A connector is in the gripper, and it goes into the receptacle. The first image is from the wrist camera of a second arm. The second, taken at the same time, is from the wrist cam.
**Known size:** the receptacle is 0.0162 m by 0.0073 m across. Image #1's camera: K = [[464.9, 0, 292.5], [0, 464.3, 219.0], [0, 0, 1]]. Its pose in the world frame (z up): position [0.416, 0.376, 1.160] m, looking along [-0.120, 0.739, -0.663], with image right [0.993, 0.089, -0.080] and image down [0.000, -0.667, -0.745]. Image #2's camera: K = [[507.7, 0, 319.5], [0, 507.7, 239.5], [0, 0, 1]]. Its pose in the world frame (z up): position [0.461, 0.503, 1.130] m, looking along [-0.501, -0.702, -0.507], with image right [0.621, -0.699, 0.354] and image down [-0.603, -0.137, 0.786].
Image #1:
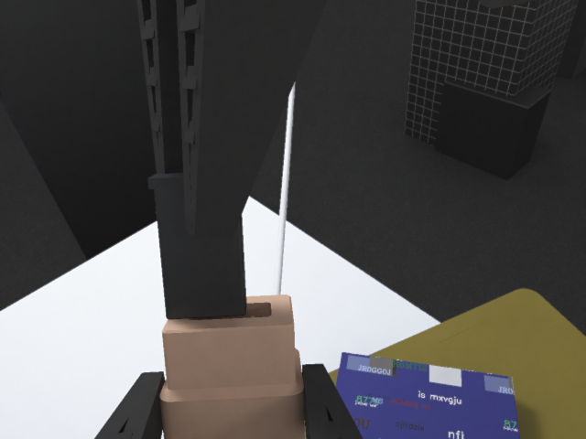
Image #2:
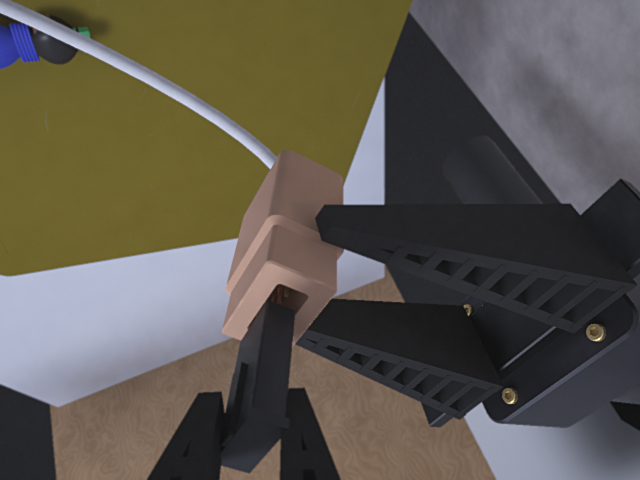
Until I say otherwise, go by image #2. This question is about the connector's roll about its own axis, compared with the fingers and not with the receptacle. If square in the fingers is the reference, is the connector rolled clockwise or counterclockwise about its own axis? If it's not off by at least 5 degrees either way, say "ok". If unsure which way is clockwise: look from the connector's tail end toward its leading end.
clockwise

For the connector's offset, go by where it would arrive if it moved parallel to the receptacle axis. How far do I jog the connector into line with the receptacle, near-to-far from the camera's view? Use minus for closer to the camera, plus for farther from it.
-4.4 mm

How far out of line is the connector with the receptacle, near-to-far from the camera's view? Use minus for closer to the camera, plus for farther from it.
+4.4 mm

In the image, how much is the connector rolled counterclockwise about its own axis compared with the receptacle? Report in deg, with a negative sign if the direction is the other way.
2

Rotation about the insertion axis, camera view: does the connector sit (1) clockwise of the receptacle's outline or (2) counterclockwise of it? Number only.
2
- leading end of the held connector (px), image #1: [207, 311]
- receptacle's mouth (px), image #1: [231, 310]
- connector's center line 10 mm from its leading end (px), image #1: [204, 264]
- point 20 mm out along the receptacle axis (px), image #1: [225, 214]
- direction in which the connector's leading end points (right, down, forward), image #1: [0.03, 0.98, 0.22]
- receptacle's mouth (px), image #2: [276, 313]
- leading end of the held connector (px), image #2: [267, 326]
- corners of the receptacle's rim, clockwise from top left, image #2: [278, 282], [310, 295], [275, 340], [245, 329]
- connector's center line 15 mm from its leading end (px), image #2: [258, 385]
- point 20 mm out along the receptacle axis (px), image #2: [266, 394]
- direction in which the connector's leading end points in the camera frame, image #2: [0.03, -0.62, 0.78]
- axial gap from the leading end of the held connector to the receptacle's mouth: 0.1 mm
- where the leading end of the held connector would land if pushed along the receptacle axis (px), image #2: [267, 326]
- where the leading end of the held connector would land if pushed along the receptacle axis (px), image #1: [207, 311]
